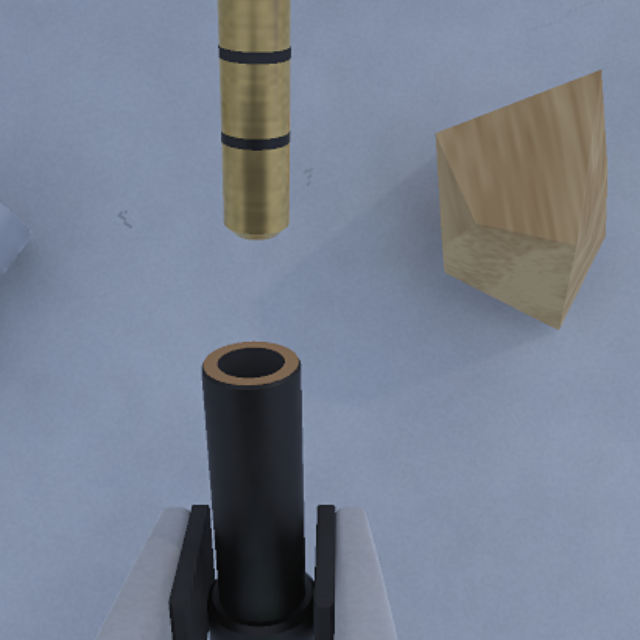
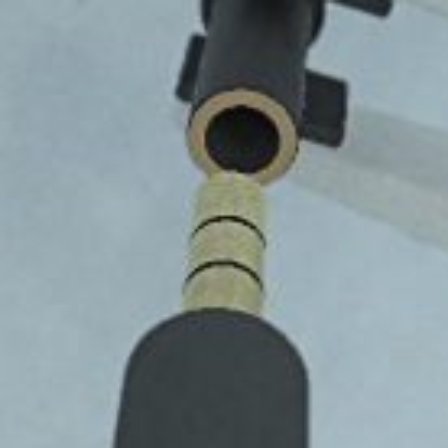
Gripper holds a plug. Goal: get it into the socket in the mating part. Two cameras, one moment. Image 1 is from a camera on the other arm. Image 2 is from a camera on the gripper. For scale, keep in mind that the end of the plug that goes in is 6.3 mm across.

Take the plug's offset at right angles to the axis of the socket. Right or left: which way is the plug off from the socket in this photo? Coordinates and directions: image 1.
It's off to the right.
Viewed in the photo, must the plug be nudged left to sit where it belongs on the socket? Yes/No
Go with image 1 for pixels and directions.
Yes
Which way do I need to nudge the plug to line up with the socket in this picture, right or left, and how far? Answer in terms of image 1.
Left, 1.2 mm
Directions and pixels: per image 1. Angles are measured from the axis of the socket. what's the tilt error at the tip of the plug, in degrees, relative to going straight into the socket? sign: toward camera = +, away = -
-2°
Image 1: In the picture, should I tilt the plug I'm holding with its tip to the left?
No
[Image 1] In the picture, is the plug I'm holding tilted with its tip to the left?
Yes
